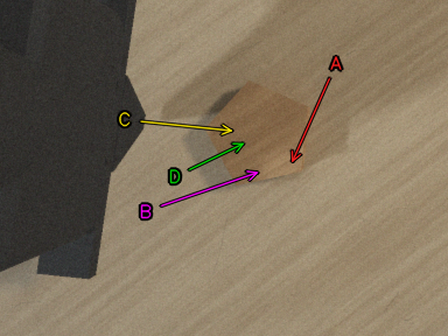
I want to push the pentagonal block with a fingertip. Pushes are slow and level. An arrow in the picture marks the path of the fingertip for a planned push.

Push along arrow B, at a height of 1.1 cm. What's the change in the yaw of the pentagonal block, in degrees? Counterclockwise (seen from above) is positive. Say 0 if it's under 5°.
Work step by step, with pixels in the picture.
The push goes from [161, 205] to [257, 172].
In the picture, it goes mostly right.
The center of mass is at [262, 133].
The push's line passes below the center of mass.
Pushing right, below the center of mass, turns it counterclockwise.
Answer: 22
